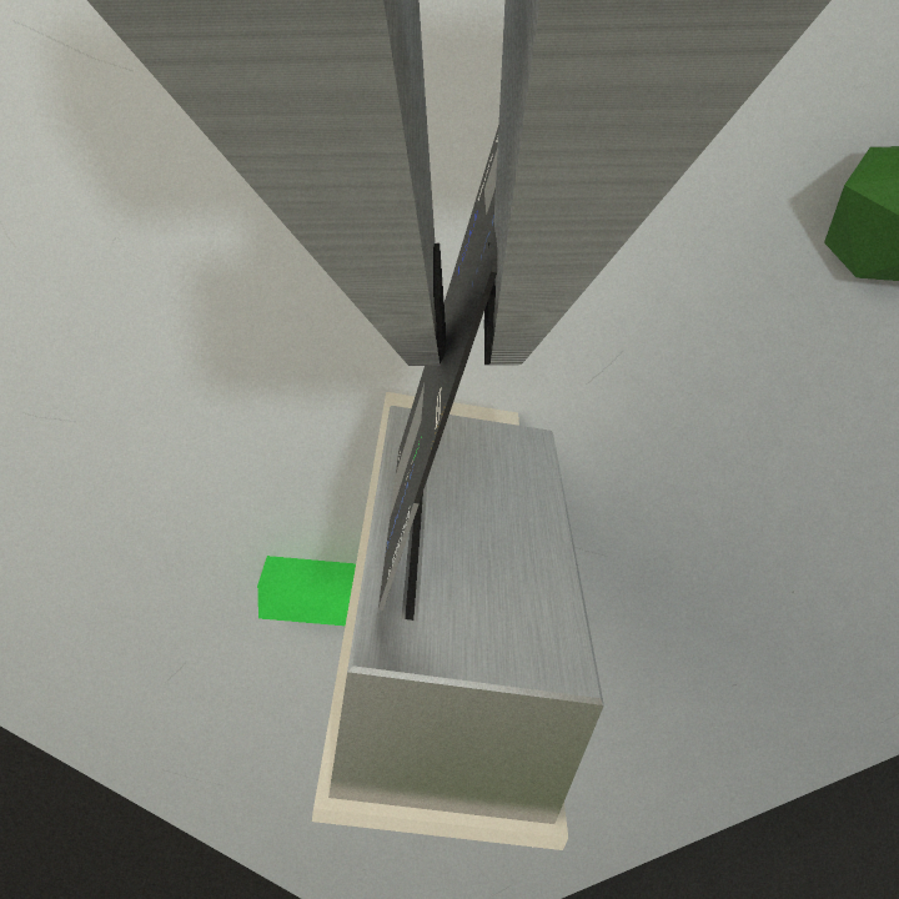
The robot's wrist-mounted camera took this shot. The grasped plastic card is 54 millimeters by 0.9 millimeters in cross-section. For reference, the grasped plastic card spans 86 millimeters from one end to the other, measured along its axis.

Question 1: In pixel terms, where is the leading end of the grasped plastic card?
(391,519)
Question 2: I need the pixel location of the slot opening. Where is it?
(417,526)
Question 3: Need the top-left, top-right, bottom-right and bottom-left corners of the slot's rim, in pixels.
(419,457), (425,458), (414,615), (405,613)
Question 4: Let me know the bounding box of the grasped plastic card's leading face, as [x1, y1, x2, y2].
[378, 453, 401, 606]
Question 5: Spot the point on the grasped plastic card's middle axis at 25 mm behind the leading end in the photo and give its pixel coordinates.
(423,421)
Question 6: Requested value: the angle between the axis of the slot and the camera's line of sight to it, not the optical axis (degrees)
52 deg
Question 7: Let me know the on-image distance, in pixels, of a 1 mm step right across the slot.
4.7
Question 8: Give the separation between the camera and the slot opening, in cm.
17.0 cm
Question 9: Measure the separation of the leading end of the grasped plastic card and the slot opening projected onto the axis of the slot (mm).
2 mm
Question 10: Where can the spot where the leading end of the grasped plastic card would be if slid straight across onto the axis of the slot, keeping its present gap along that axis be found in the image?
(418,517)
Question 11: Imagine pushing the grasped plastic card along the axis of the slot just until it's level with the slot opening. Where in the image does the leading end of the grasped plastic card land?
(390,528)
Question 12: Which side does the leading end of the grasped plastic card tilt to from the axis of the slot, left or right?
Left
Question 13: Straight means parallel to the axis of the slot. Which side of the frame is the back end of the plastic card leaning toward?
Right
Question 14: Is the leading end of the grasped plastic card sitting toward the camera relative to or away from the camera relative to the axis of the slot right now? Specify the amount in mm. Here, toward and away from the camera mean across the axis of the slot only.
Toward, 2 mm
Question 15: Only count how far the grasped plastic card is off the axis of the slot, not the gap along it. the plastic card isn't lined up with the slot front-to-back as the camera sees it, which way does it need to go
back, away from the camera
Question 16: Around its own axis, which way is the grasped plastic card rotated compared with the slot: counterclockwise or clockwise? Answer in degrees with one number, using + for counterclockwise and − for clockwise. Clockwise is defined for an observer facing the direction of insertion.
0
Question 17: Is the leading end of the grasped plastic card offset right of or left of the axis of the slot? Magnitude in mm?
Left, 6 mm
